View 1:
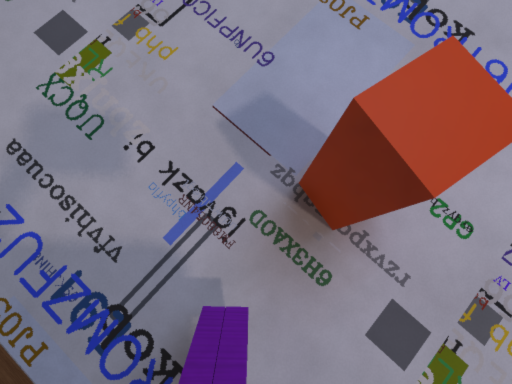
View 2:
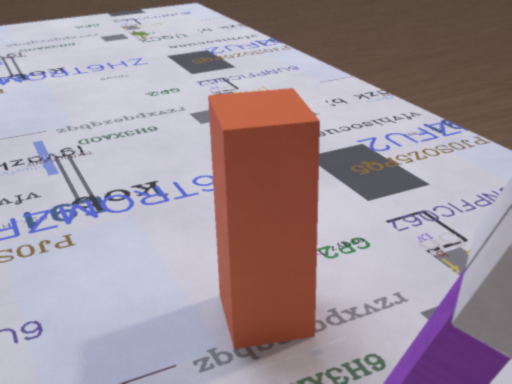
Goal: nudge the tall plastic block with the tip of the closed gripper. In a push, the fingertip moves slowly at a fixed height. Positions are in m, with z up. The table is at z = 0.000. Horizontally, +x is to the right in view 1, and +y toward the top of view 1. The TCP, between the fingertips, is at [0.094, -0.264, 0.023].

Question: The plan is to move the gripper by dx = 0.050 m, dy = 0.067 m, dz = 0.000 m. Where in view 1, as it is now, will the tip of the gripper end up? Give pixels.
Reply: [337, 168]

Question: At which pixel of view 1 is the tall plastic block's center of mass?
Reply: [373, 164]

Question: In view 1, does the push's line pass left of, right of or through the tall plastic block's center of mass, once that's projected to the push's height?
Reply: Left of it

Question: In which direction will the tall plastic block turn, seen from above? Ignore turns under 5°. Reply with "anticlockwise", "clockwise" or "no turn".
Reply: clockwise

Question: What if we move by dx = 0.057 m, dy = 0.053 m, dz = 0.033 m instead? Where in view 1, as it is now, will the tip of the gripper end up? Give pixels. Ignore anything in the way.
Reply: [389, 177]

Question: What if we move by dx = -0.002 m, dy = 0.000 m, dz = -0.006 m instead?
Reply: [222, 320]

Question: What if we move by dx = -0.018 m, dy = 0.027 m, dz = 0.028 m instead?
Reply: [166, 257]

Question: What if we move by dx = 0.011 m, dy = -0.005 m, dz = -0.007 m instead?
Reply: [251, 333]

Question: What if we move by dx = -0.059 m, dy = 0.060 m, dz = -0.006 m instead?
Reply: [104, 185]
